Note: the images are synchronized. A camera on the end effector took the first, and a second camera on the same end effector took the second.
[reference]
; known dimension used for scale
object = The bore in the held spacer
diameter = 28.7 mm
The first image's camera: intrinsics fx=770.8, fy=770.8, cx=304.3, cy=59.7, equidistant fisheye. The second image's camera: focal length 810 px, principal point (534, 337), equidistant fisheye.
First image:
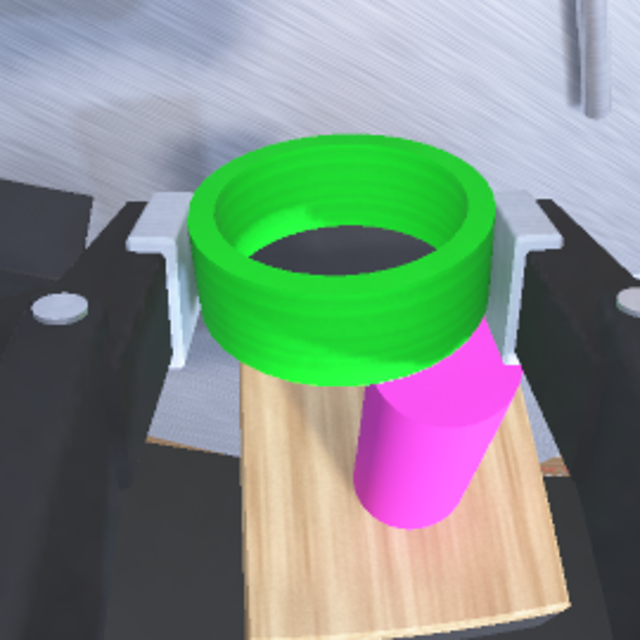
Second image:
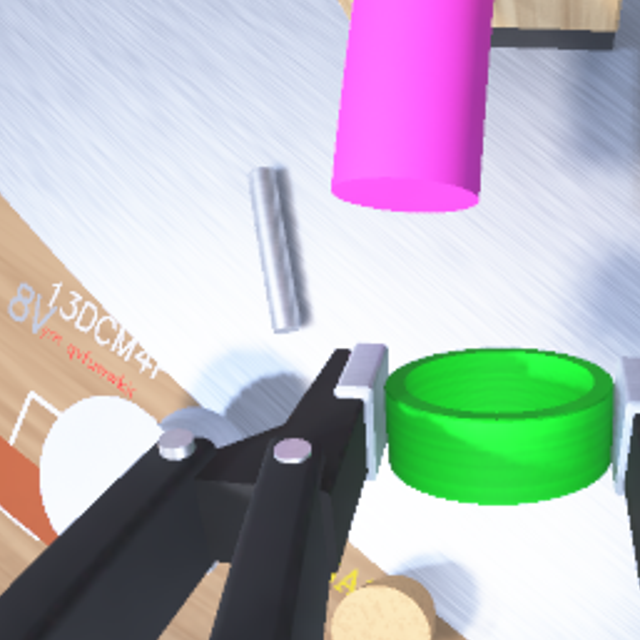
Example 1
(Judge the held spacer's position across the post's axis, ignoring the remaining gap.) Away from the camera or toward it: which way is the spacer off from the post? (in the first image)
toward
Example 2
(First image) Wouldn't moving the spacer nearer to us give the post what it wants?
No
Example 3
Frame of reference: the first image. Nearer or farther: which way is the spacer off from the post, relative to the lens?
Nearer
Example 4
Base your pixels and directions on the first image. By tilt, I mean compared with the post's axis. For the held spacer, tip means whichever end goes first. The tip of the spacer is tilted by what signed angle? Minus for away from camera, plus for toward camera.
+18°
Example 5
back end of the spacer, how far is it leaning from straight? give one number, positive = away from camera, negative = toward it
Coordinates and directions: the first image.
+18°
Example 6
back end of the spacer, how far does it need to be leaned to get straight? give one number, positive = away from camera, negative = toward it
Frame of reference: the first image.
-18°
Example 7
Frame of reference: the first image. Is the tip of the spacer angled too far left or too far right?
Too far right
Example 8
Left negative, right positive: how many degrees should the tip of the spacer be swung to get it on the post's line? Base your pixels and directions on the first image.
-7°
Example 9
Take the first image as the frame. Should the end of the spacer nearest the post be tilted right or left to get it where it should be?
left
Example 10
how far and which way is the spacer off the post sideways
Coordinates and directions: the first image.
15 mm left
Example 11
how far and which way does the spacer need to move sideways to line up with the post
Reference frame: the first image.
15 mm right
